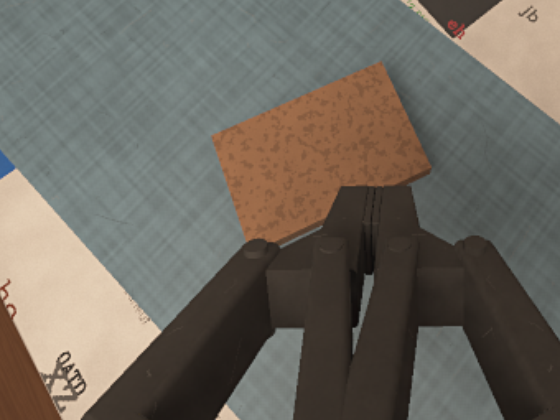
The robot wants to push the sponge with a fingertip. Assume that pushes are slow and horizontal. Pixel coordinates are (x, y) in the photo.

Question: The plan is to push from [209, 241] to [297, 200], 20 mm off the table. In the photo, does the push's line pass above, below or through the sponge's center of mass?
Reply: Below it

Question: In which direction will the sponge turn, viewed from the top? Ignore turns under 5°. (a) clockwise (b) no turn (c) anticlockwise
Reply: c
